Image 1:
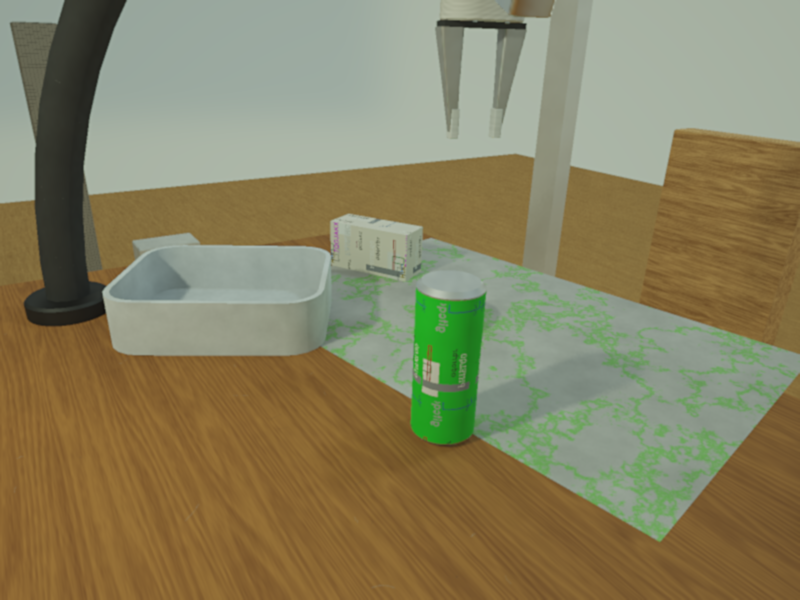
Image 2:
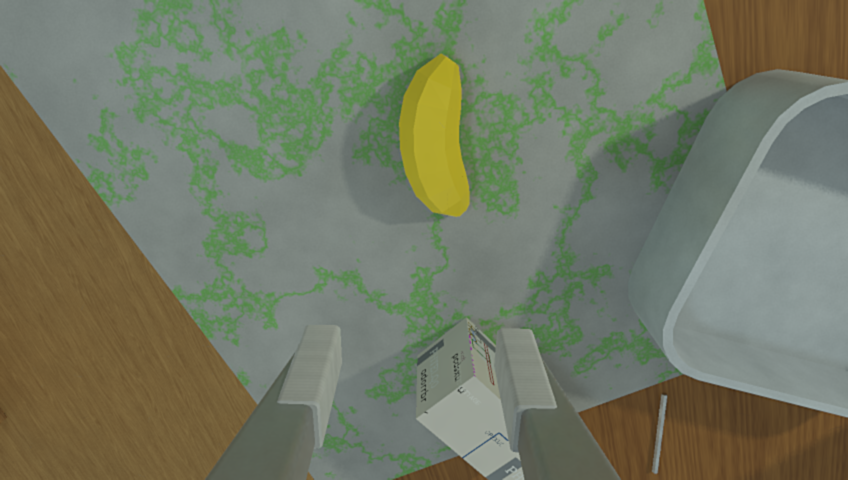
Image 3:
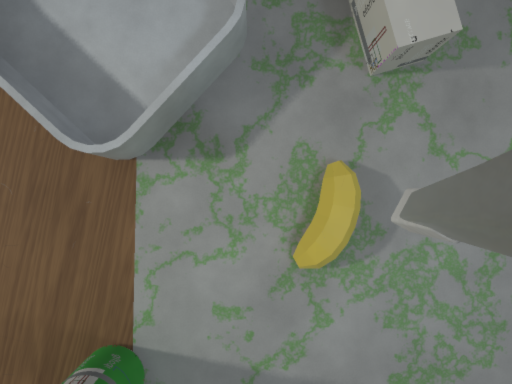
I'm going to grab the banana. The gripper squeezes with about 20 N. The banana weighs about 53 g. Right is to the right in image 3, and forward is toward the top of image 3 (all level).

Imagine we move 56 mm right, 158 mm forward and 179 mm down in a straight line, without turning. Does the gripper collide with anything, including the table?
Yes.
